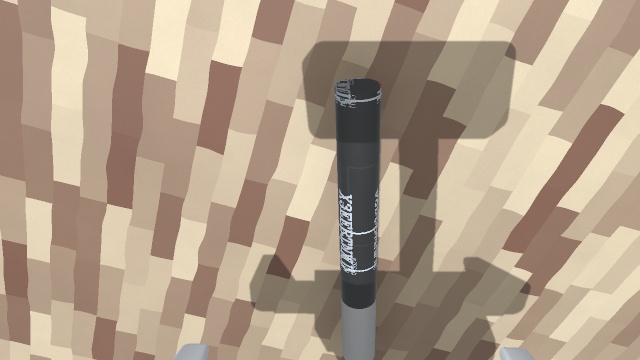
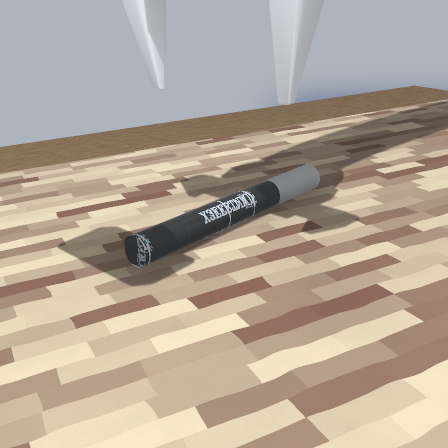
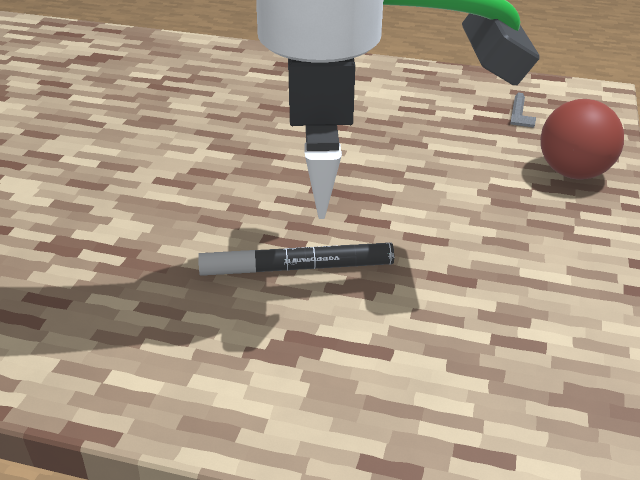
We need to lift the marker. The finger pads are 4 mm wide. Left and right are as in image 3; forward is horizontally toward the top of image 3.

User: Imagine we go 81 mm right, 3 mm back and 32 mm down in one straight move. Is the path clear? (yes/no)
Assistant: yes
